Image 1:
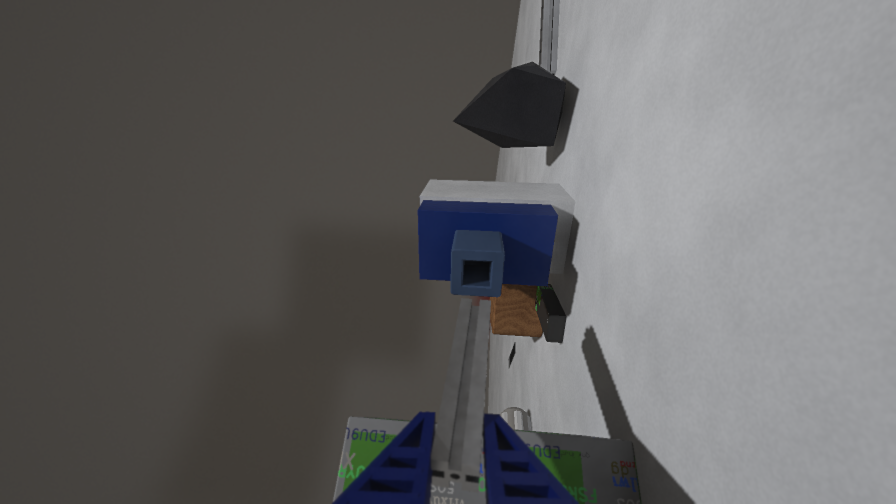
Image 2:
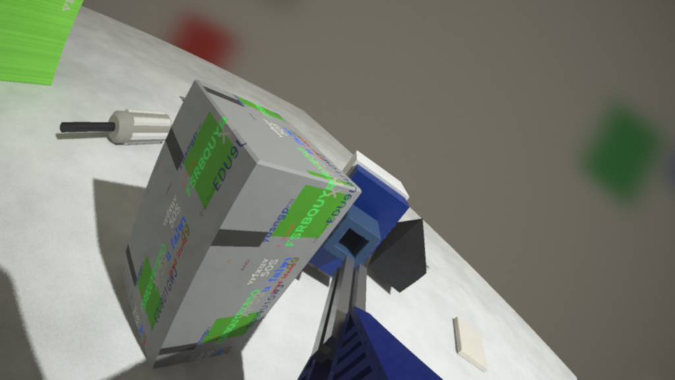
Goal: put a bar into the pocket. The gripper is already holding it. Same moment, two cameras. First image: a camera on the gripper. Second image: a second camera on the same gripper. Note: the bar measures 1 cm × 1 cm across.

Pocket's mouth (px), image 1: (476, 274)
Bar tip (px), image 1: (475, 310)
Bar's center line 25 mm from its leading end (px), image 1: (468, 368)
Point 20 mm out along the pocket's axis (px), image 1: (476, 300)
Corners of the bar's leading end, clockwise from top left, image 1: (461, 298), (491, 300), (489, 323), (461, 320)
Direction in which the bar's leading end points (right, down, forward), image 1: [0.15, -0.49, 0.86]
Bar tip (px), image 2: (350, 270)
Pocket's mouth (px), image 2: (351, 243)
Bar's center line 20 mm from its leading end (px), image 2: (346, 294)
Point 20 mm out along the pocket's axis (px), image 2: (350, 263)
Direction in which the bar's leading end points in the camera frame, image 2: [0.11, -0.17, 0.98]
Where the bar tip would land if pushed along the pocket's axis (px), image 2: (351, 243)
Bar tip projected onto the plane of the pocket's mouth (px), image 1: (476, 274)

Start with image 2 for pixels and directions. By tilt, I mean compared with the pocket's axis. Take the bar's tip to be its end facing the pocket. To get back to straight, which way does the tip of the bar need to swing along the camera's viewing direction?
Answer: Toward the camera

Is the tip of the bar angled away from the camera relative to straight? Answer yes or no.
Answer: yes

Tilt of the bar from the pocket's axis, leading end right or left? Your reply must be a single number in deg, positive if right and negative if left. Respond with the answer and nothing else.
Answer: 2

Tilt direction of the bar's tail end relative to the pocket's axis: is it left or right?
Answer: Left
